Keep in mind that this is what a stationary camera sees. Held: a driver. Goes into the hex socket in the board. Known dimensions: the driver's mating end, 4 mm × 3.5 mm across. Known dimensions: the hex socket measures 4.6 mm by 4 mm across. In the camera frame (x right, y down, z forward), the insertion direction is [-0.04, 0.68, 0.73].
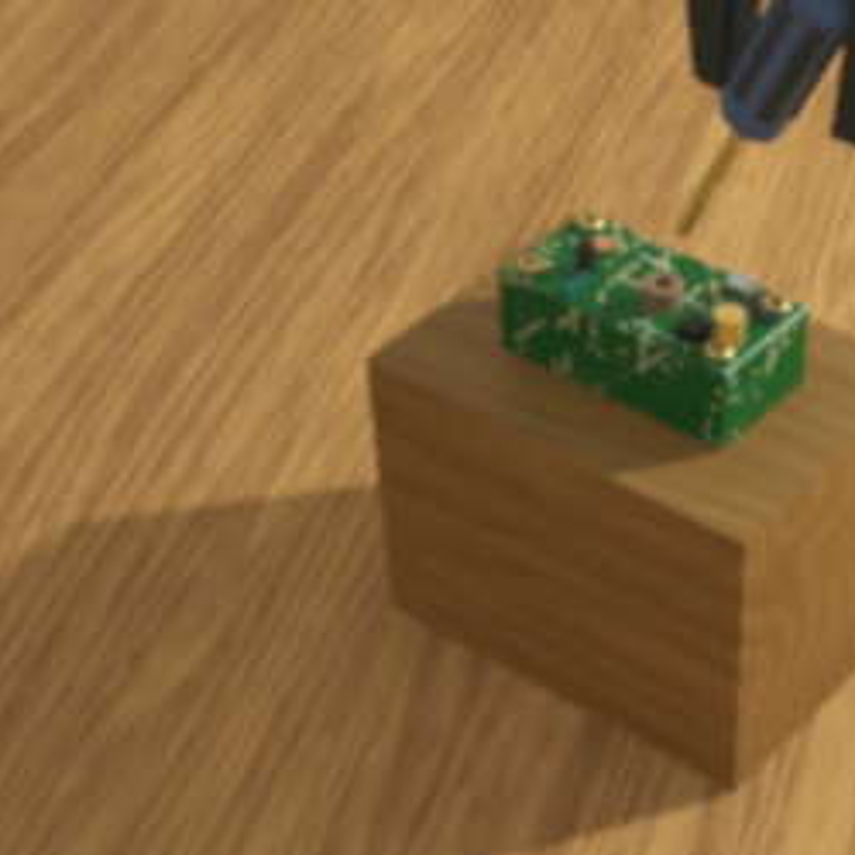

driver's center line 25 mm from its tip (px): (723, 161)
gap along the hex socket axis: 11.7 mm
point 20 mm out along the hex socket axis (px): (662, 206)
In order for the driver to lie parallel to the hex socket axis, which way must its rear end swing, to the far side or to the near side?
far side
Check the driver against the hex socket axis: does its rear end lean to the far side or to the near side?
near side
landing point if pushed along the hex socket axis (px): (680, 275)
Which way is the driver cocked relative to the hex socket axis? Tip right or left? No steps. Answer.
left
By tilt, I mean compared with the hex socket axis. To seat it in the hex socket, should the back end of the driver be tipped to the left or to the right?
left
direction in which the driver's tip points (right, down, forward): [-0.40, 0.41, 0.82]
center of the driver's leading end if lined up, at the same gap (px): (662, 238)
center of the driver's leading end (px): (681, 231)
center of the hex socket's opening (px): (662, 281)
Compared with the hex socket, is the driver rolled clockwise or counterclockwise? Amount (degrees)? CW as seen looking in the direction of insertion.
Hard to tell from this view: probably between 39° clockwise and 40° counterclockwise. I'd look again from closer, or from another side.
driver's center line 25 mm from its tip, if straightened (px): (682, 133)
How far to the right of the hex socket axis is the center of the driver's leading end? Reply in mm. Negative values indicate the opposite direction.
4.2
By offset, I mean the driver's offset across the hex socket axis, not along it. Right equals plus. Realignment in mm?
-4.2 mm
